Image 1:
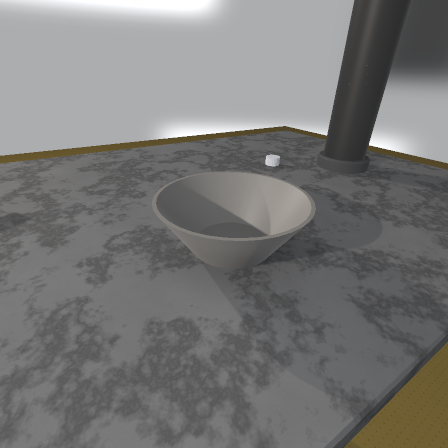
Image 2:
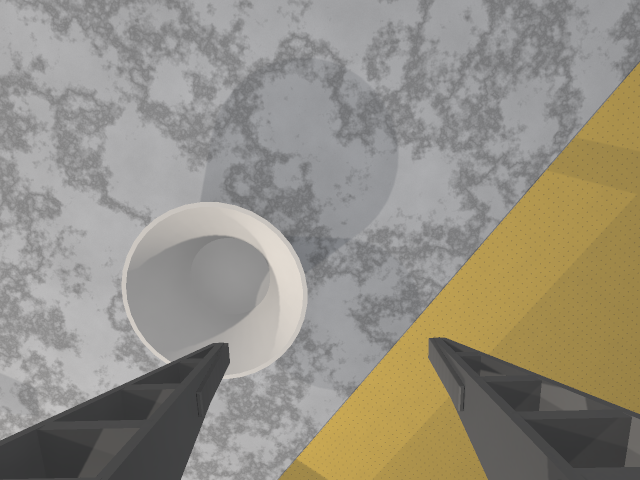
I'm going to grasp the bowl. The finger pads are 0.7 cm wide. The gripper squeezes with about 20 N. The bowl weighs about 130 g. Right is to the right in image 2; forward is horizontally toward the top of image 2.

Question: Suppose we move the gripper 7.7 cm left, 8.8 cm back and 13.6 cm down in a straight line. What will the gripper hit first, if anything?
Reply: Nothing
